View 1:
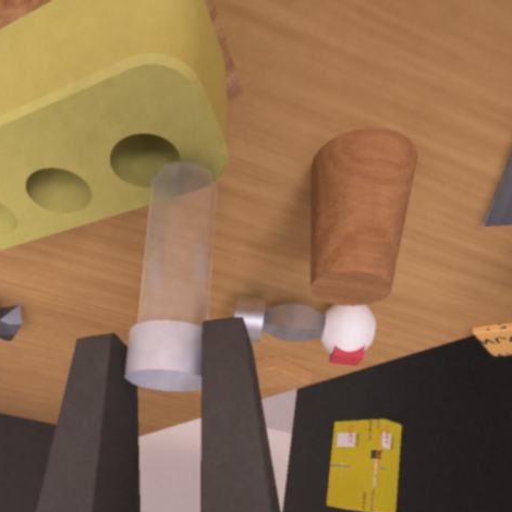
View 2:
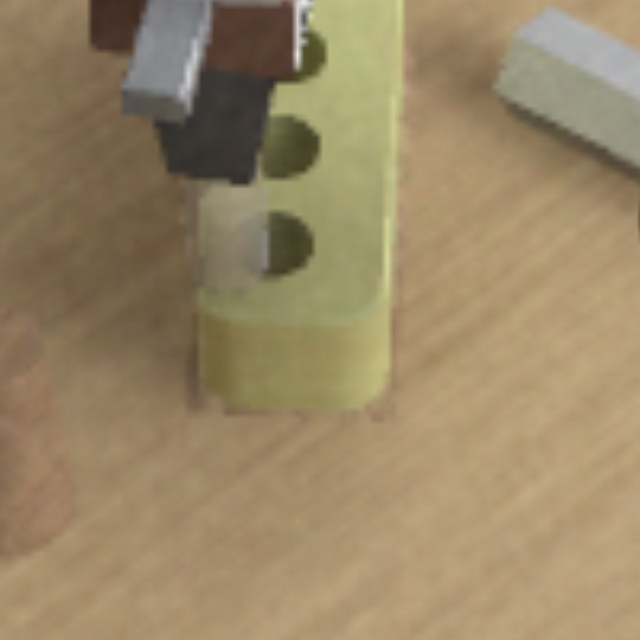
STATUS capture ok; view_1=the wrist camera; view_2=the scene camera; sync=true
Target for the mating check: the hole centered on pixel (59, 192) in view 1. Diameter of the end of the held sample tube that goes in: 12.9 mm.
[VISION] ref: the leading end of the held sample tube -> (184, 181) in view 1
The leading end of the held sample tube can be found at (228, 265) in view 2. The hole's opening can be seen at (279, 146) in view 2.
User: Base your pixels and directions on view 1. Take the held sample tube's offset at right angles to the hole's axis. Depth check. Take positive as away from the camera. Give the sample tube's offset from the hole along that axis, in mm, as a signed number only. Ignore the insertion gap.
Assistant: -8
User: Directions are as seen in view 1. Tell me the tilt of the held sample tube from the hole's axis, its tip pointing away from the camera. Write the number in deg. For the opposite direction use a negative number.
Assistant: -5
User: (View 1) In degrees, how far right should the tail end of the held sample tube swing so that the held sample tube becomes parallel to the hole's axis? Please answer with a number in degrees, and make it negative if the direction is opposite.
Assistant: +4
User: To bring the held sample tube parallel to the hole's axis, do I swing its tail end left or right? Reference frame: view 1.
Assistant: Right
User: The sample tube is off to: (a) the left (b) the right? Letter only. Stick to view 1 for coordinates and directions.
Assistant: b
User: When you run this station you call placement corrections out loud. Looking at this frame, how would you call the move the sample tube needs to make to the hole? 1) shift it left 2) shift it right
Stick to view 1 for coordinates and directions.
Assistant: 1
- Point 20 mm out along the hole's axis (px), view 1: (51, 277)
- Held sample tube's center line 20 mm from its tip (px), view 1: (176, 274)
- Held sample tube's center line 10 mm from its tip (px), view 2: (225, 220)
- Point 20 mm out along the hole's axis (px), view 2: (276, 65)
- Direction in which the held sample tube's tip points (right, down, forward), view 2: [0.07, 0.78, 0.62]
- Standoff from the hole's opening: 1 mm
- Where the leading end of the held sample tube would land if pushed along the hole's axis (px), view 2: (228, 270)
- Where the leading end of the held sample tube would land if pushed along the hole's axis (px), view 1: (184, 176)
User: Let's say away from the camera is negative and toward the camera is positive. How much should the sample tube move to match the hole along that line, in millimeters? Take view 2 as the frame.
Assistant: -25 mm
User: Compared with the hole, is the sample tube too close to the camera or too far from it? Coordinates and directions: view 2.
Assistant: Too close
